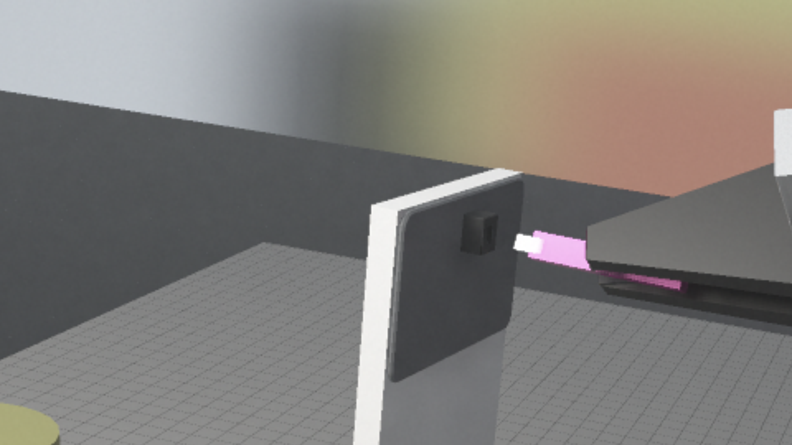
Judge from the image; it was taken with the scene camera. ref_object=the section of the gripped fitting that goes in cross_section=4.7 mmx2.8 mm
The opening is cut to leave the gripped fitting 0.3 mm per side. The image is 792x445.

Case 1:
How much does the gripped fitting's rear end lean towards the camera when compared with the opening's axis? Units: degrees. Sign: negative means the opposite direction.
-1
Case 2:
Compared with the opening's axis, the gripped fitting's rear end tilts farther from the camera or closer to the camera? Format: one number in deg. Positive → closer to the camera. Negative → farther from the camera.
-1
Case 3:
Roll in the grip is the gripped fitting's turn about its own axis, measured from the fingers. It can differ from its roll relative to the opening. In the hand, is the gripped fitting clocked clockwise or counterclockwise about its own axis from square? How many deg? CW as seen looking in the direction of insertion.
Can't tell exactly from this view: somewhere between 7° counterclockwise and 59° counterclockwise. A closer look or another angle would help.
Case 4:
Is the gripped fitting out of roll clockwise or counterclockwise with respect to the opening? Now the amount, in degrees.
Can't tell exactly from this view: somewhere between 33° clockwise and 19° counterclockwise. A closer look or another angle would help.
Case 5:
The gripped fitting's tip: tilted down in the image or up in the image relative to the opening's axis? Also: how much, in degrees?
0°
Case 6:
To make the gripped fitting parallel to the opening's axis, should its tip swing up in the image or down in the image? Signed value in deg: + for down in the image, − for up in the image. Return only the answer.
0
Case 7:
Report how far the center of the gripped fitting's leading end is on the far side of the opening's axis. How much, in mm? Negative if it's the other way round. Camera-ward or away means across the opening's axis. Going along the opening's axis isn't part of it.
-1.9
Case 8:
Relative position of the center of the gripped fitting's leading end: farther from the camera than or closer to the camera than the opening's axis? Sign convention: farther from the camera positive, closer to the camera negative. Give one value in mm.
-1.9
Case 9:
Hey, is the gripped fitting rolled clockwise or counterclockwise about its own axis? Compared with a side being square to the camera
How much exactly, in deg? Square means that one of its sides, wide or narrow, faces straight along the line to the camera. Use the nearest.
Can't tell exactly from this view: probably between 33° clockwise and 19° counterclockwise. A closer look or another angle would help.
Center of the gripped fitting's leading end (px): [517, 242]
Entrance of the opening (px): [489, 234]
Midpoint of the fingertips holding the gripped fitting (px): [594, 261]
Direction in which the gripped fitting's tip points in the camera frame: [-0.90, -0.20, 0.38]
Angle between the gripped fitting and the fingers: 17°
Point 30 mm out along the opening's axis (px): [574, 252]
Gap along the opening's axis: 10.8 mm
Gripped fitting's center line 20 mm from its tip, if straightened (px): [574, 254]
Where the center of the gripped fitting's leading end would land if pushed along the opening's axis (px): [487, 235]
